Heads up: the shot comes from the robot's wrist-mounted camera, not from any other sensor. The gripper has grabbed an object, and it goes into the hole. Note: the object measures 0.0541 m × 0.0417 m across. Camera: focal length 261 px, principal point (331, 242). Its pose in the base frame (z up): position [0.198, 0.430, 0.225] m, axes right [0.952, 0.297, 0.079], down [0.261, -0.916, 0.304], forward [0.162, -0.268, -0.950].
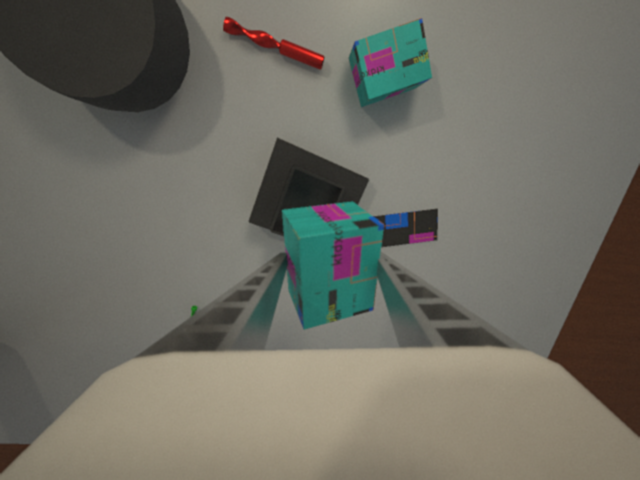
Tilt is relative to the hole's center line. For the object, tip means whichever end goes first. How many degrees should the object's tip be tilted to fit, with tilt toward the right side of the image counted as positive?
11.9°
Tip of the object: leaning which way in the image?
Left
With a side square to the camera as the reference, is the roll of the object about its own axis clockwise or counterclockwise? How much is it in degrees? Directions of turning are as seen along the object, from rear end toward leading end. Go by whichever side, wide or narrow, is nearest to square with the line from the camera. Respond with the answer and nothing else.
Clockwise, 30.2 deg
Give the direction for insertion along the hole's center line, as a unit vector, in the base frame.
[-0.10, 0.01, -1.00]
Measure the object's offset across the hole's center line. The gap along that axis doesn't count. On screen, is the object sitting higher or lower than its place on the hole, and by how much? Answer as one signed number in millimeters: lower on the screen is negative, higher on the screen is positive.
-7.0 mm
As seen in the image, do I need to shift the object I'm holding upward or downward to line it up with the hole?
upward
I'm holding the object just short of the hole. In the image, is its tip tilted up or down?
Up
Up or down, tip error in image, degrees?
Up 7.8°
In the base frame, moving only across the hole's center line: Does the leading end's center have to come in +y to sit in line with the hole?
Yes
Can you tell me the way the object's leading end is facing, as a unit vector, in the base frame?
[-0.33, 0.08, -0.94]
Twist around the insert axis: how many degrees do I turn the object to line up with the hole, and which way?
24.6°, clockwise
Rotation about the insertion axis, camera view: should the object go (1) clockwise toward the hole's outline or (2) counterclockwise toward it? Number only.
1
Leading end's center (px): (319, 247)
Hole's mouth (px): (307, 209)
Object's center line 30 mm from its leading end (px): (338, 274)
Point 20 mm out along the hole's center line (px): (309, 215)
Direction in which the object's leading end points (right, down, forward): [-0.37, -0.44, 0.82]
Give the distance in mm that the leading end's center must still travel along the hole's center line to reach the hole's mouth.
Can't tell exactly when looking along the axis: probably 56 to 80 mm. A side view would settle it.
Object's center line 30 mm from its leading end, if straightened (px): (326, 268)
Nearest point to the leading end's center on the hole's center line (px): (317, 236)
